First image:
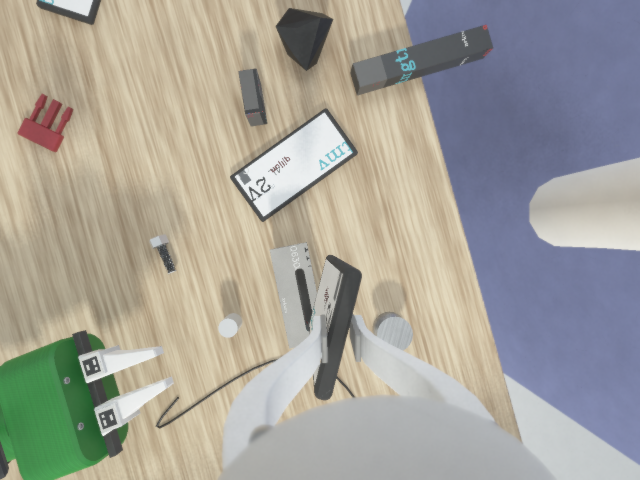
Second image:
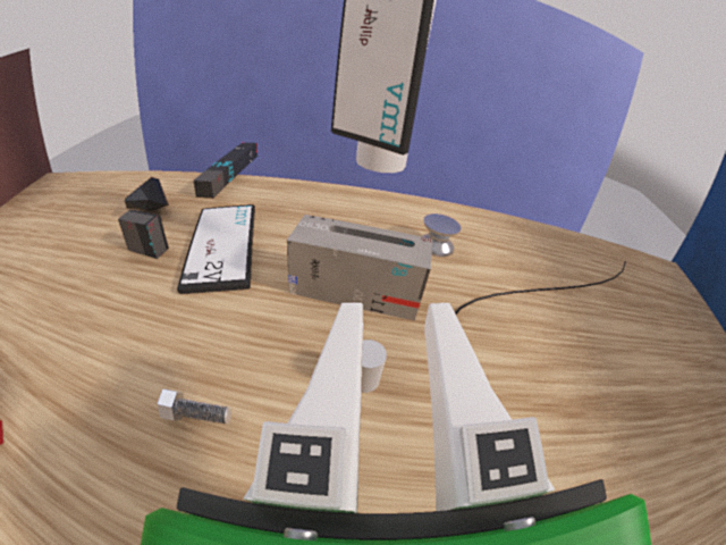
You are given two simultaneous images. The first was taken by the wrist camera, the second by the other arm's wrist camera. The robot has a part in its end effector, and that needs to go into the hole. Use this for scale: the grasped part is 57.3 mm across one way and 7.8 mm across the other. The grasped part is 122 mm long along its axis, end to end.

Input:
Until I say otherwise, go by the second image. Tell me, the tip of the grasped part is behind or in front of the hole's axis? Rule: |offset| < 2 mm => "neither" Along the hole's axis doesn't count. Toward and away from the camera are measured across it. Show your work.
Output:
Tip at (367, 142), hole at (371, 235)
Gap along the axis ≈ 57.5 mm
Pushed straight in, it lands at (358, 220)
Its miss has a component of 13.3 px away from the viewer
Scale that way ≈ 0.76 px/mm
Offset = 13.3 / 0.76 = 17.5 mm
Answer: behind

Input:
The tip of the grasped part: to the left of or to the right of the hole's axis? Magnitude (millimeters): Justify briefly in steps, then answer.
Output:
Tip at (367, 142), hole at (371, 235)
Gap along the axis ≈ 57.5 mm
Pushed straight in, it lands at (358, 220)
Its miss has a component of 15.5 px to the left
Scale that way ≈ 1.46 px/mm
Offset = 15.5 / 1.46 = 10.6 mm
Answer: 10.6 mm left

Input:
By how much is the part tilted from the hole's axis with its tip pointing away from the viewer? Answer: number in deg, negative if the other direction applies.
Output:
-1

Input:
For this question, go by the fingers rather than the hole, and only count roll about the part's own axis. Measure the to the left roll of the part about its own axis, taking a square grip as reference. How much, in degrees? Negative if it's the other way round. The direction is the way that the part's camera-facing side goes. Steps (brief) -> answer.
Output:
Across its tip, its midline runs from (334, 133) to (404, 154)
Square in the fingers, that would run from (328, 135) to (408, 152)
So it's rolled about 15° to the left
Answer: 15

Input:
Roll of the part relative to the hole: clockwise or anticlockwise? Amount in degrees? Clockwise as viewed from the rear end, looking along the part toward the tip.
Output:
25° clockwise
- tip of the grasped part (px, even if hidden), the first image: (322, 291)
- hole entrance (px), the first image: (305, 300)
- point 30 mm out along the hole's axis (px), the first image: (304, 306)
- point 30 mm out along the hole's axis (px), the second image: (377, 195)
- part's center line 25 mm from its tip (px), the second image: (372, 104)
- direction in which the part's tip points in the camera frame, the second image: [-0.11, 0.76, 0.64]
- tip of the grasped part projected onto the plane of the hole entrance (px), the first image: (319, 282)

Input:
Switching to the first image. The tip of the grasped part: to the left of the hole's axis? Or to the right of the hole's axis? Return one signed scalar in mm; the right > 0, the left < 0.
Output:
13.3
